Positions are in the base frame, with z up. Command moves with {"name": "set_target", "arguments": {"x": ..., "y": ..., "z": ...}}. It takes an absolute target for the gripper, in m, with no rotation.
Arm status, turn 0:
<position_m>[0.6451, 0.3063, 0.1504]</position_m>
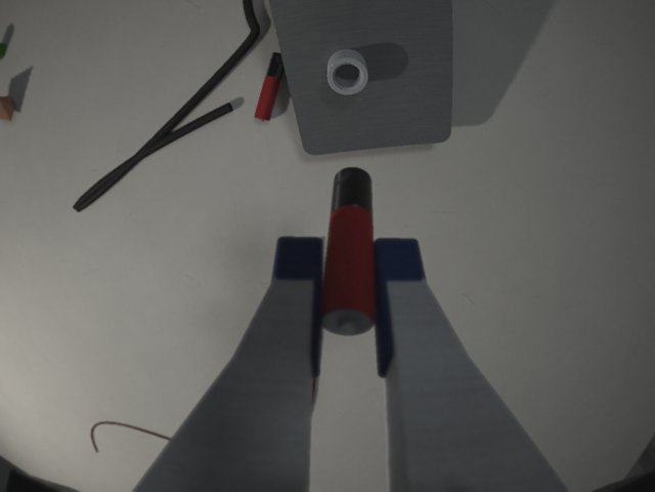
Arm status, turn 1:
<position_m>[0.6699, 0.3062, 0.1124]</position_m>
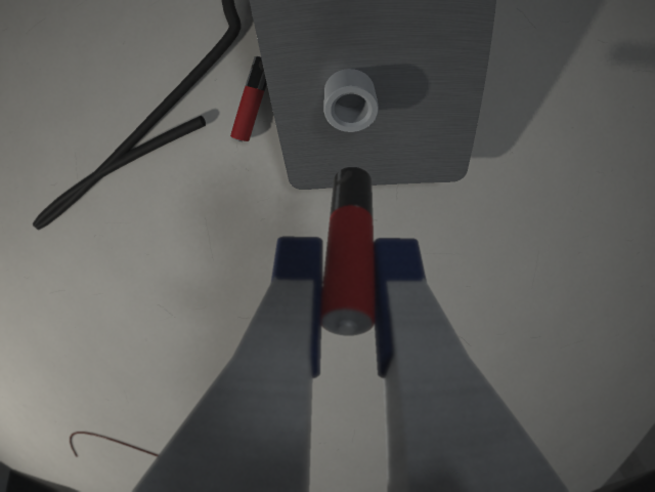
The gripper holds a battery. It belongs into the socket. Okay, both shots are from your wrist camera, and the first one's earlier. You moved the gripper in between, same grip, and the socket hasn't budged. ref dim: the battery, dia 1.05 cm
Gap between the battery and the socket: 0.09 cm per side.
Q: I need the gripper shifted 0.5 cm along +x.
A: {"name": "set_target", "arguments": {"x": 0.6749, "y": 0.3062, "z": 0.1124}}

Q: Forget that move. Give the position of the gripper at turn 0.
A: [0.6451, 0.3063, 0.1504]
